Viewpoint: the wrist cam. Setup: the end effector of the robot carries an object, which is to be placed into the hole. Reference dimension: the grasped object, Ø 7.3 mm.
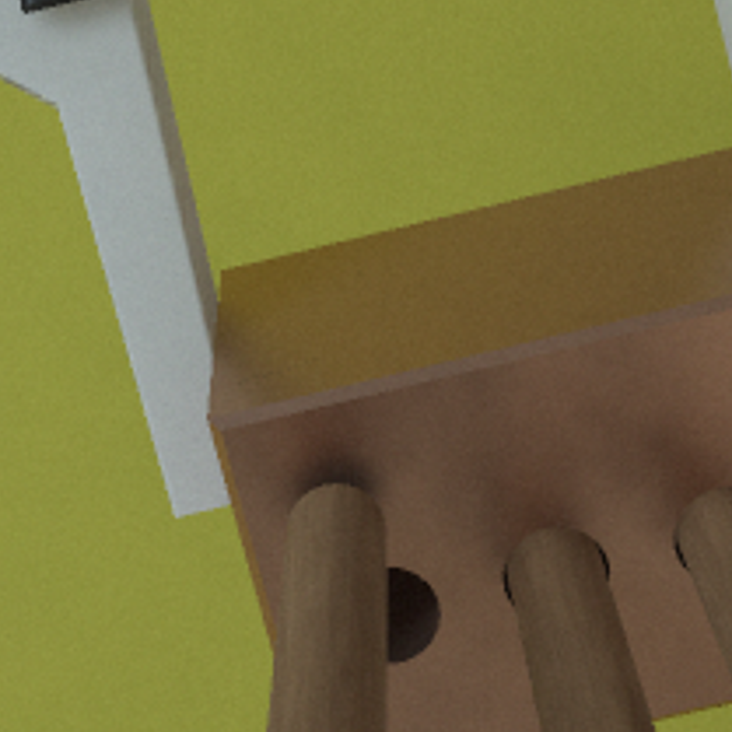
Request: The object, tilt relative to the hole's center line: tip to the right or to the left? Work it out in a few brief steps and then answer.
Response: Tip at (337, 525)
30 mm back along its center line: (328, 713)
If it were straight, that would be at (347, 722)
The difference has a component of 18.3 px to the left
At about 16.27 px/mm, that's 18.3 / 16.27 = 1.1 mm
Its rear end leans asin(1.1 / 30) = 2° that way, so its tip points to the right
So: Right
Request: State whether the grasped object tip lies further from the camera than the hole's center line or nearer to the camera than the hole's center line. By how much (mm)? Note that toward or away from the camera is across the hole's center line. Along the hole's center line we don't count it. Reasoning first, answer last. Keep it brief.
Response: Tip at (337, 525), hole at (387, 615)
Gap along the axis ≈ 2.2 mm
Pushed straight in, it lands at (336, 513)
Its miss has a component of 105.9 px nearer to the camera
Scale that way ≈ 12.13 px/mm
Offset = 105.9 / 12.13 = 8.7 mm
So: 8.7 mm nearer
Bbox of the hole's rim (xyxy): [333, 567, 440, 664]
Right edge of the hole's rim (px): (440, 611)
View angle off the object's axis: 23°
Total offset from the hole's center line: 9.3 mm
